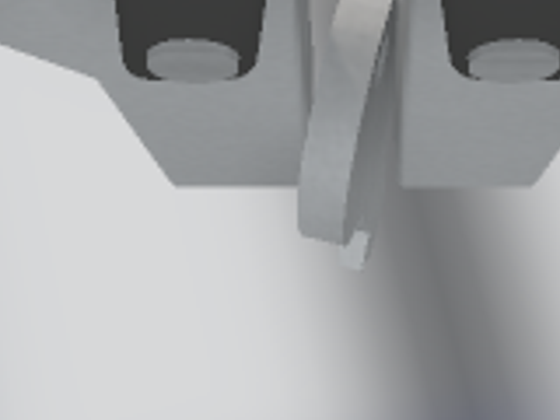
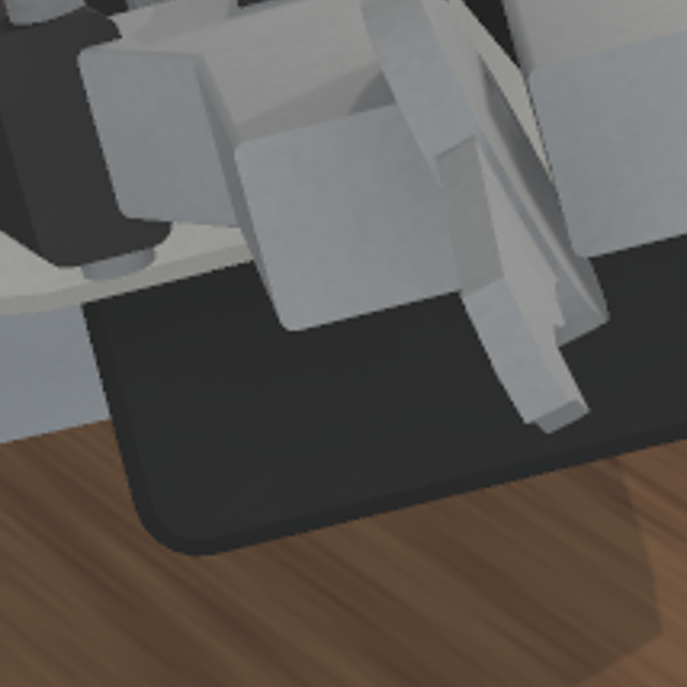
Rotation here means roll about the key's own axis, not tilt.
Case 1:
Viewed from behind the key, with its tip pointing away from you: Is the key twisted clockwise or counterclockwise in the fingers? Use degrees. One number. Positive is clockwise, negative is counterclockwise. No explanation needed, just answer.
15

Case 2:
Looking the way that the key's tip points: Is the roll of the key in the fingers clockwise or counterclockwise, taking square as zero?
Clockwise
